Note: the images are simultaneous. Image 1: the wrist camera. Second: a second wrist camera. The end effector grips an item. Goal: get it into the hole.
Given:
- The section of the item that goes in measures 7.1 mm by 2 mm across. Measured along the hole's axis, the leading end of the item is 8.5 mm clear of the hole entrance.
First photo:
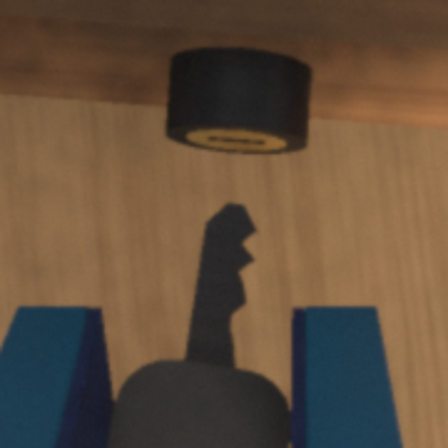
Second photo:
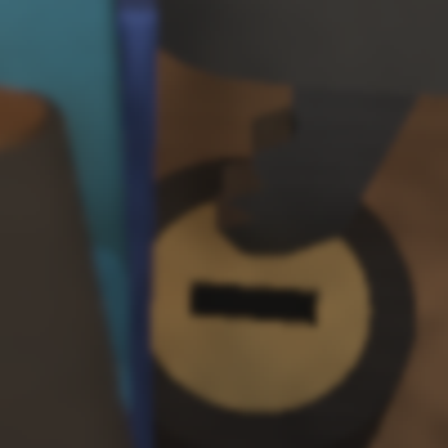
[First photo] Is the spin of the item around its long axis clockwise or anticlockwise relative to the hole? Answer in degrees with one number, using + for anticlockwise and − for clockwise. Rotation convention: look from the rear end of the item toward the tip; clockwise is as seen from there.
+3.0
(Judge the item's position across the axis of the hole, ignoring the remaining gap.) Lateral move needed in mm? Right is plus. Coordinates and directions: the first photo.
-0.6 mm
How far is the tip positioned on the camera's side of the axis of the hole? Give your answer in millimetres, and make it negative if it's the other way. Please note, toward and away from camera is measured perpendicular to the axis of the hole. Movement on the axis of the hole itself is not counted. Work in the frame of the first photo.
0.0
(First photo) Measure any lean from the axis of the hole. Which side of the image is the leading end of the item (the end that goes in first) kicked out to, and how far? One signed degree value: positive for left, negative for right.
-4.7°
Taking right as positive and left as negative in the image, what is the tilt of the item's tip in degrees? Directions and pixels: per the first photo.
4.7°
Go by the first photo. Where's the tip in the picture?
[236, 204]
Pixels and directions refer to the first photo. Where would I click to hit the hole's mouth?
[236, 140]
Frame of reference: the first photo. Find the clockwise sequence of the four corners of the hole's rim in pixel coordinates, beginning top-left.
[207, 136], [264, 140], [264, 144], [208, 139]
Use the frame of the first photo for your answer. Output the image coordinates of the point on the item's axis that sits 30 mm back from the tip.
[201, 432]
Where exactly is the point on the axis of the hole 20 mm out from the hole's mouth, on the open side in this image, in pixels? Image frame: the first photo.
[225, 291]
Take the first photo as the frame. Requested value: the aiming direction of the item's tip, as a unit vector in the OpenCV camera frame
[0.15, -0.99, 0.05]
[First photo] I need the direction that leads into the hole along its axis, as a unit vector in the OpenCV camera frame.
[0.07, -1.00, 0.05]
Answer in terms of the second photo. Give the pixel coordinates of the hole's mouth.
[253, 303]
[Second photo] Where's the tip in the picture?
[261, 240]
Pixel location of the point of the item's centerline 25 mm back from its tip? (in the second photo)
[372, 25]
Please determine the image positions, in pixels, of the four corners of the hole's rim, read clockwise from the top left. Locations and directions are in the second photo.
[189, 279], [319, 289], [318, 326], [188, 316]
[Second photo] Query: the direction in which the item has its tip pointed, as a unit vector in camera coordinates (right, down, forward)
[-0.12, 0.45, 0.88]
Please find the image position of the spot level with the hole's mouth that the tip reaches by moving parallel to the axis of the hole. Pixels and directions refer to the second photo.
[242, 301]
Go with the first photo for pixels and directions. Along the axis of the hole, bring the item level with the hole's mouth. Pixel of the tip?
[241, 140]
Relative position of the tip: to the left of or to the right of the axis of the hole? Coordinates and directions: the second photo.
Left
